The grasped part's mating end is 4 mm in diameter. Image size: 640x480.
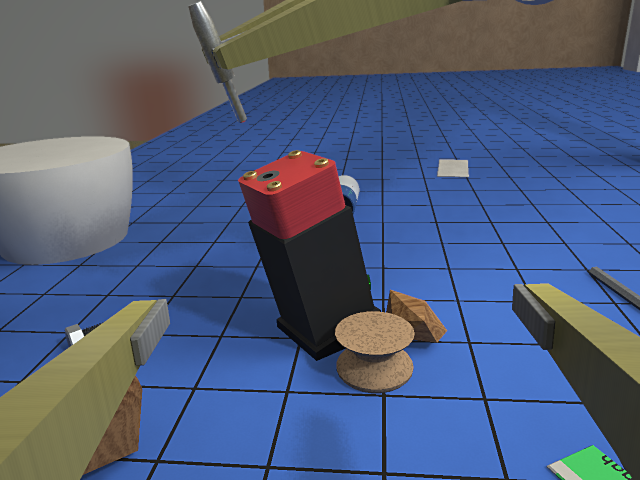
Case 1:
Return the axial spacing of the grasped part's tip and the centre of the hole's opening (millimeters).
26.2
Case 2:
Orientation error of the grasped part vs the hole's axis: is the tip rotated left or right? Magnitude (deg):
5° right
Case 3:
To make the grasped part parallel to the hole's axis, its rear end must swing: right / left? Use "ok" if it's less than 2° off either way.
right
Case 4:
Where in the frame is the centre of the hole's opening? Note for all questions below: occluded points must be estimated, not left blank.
[268, 175]
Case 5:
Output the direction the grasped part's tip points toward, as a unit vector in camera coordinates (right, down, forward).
[0.30, 0.81, 0.50]
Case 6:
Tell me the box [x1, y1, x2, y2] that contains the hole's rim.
[262, 173, 273, 178]
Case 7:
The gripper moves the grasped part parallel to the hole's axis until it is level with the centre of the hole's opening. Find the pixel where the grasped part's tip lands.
[261, 178]
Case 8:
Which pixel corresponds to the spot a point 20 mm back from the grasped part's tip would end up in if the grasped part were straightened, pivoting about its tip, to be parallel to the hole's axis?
[227, 72]
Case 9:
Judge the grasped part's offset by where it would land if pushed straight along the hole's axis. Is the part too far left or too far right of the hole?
left
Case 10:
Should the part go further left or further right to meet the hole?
right
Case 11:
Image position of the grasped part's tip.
[243, 121]
